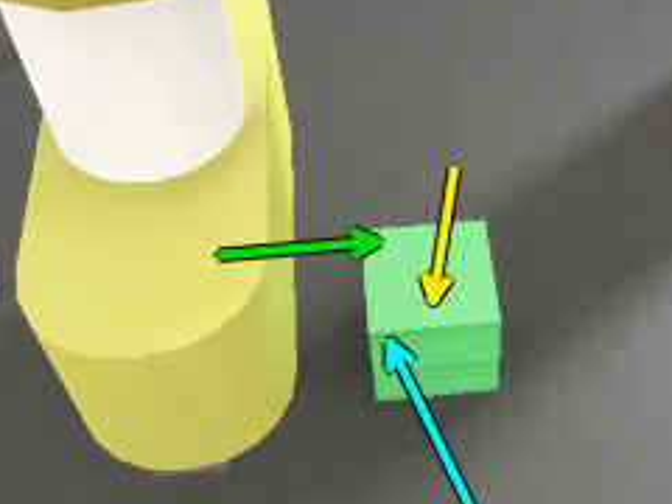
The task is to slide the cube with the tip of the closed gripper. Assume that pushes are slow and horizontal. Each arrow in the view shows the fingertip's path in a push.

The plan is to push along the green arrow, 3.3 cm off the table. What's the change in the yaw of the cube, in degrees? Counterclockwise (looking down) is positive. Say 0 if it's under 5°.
-12
